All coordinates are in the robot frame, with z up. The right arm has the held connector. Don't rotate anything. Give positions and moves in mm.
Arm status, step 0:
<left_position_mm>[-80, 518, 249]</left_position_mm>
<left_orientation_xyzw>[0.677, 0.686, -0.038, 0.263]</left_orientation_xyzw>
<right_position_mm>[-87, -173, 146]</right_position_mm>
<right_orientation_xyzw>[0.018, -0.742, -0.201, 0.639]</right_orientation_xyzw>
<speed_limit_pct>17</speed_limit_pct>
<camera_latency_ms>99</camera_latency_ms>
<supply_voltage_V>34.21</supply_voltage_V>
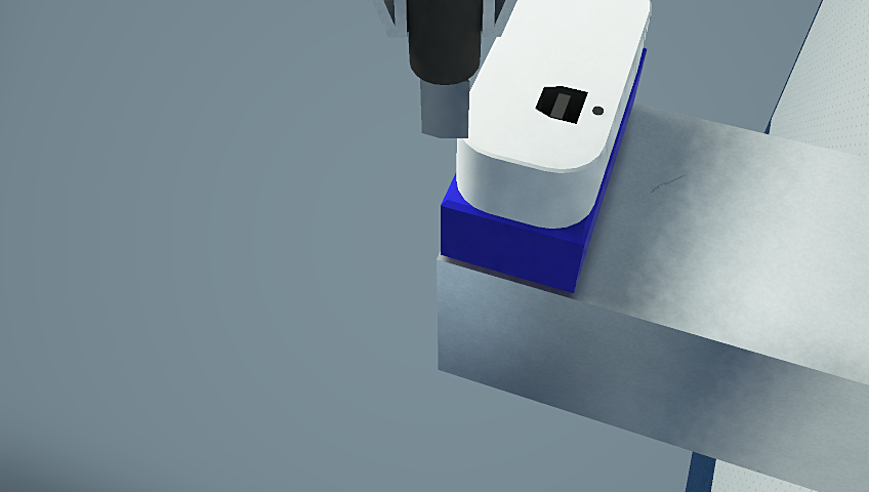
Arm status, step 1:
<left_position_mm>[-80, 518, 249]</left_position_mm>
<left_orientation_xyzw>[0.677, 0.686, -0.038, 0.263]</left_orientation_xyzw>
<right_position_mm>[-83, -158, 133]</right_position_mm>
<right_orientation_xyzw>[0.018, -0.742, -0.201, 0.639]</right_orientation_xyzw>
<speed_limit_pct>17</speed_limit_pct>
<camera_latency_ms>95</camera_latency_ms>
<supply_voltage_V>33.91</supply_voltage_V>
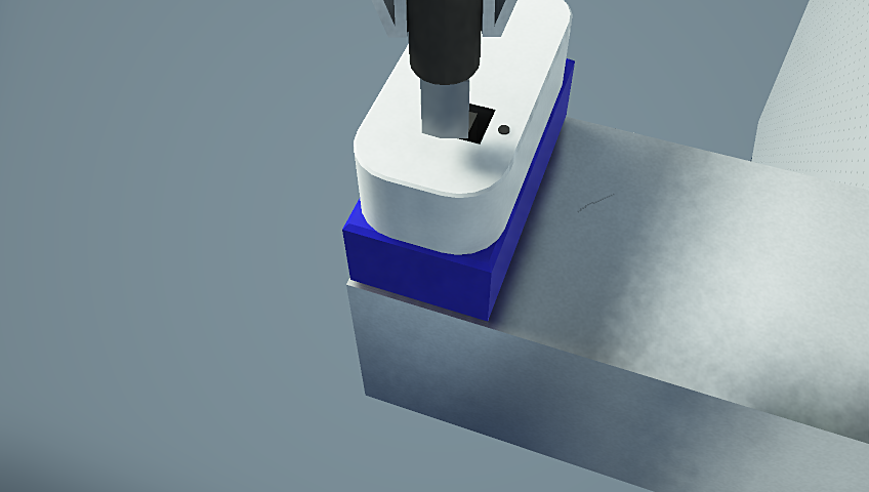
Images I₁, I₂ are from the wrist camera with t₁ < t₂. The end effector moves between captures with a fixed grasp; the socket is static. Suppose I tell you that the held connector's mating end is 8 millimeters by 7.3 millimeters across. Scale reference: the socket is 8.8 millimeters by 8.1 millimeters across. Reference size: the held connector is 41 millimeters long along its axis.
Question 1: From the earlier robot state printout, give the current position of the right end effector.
[-83, -158, 133]
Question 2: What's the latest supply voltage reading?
33.91 V
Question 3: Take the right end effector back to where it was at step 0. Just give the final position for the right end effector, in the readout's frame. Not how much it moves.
[-87, -173, 146]
